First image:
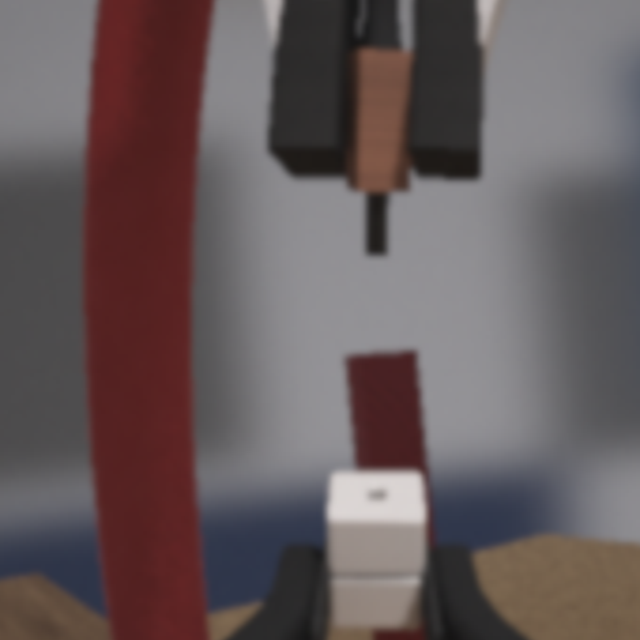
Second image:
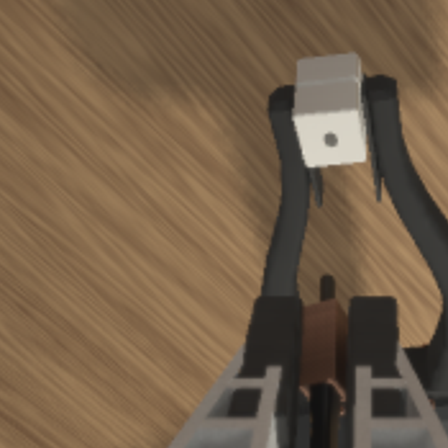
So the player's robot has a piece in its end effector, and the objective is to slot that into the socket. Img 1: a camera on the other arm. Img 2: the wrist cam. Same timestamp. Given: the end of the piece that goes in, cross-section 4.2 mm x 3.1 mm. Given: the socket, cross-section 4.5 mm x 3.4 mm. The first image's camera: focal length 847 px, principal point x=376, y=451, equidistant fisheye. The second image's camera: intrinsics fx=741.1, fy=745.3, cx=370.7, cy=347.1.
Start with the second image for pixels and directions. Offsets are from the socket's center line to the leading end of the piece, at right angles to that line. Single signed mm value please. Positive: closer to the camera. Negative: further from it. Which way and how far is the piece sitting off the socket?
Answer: -3.0
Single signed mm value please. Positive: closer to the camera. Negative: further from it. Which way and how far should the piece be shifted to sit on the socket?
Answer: 3.0
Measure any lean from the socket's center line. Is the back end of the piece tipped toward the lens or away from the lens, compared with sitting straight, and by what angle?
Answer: Toward the lens, 3°
